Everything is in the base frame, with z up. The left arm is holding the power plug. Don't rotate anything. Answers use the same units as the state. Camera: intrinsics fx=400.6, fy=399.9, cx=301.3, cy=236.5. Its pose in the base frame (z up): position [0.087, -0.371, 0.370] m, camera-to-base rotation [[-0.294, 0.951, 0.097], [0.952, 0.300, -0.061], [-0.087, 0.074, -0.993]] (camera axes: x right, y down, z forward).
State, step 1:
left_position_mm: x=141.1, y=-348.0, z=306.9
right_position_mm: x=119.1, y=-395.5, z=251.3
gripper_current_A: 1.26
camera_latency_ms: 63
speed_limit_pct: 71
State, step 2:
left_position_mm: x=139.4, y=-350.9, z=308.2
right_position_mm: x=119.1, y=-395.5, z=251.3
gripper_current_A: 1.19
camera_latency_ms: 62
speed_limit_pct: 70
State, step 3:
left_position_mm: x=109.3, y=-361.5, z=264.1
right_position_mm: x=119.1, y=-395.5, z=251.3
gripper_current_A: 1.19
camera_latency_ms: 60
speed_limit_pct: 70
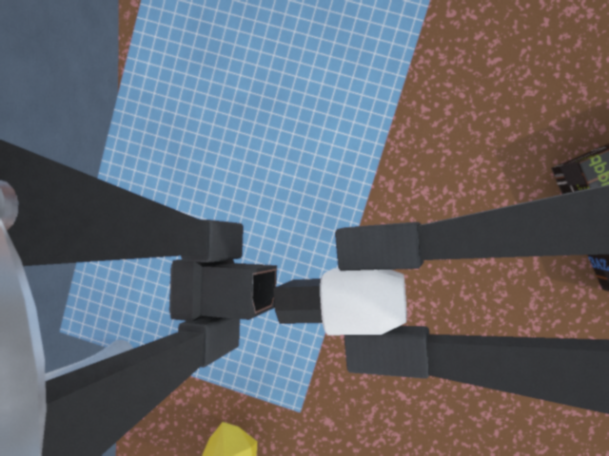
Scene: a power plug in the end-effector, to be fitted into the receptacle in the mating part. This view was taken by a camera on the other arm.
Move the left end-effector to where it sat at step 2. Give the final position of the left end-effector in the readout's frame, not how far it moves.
x=139.4, y=-350.9, z=308.2
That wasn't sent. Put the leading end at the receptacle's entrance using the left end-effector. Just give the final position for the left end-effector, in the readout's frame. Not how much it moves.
x=108.6, y=-367.9, z=262.3
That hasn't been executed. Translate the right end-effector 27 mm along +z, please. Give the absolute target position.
x=119.1, y=-395.5, z=278.3
